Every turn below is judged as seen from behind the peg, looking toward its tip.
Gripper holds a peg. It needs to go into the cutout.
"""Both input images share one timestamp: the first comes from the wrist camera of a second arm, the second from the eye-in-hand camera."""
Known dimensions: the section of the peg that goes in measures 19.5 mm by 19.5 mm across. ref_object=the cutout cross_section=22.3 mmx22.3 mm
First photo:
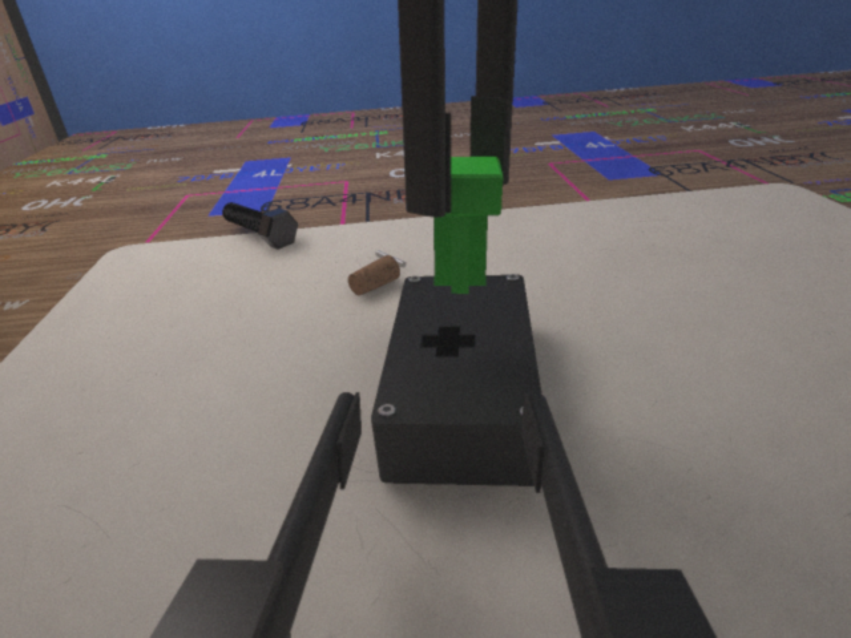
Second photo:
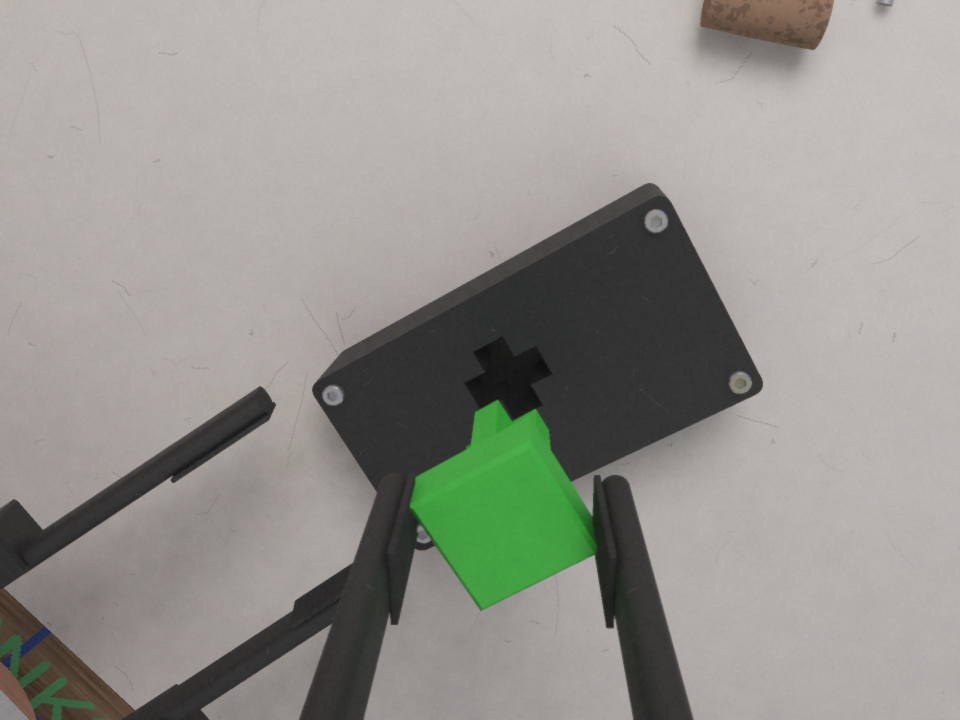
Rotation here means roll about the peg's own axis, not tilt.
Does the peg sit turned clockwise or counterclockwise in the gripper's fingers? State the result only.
Counterclockwise
